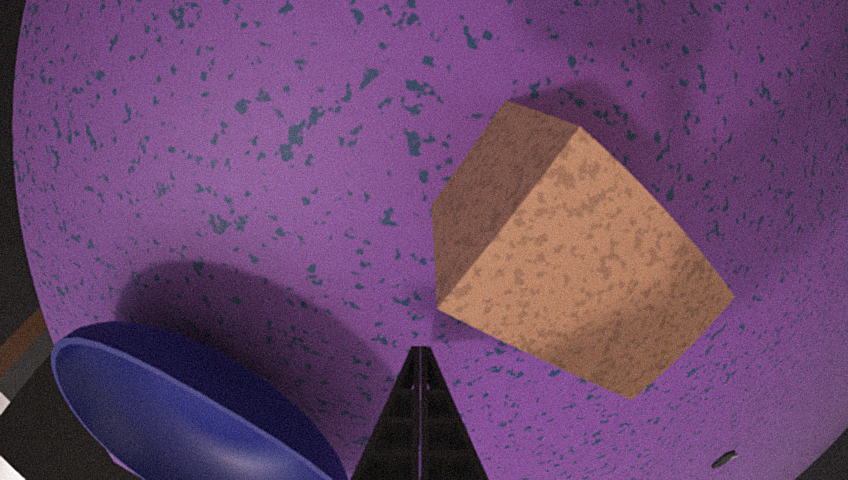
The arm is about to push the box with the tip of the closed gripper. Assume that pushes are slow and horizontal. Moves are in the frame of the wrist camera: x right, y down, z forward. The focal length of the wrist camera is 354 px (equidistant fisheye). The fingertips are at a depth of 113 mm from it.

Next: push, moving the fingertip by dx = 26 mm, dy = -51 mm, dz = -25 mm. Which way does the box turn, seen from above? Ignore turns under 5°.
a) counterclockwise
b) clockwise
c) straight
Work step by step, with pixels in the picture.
The push goes from [420, 360] to [522, 197].
In the picture, it goes mostly up.
The center of mass is at [577, 246]. Projected to the push's height, it's at [562, 228].
The push's line passes left of the center of mass.
Pushing up, left of the center of mass, turns it clockwise.
Answer: b
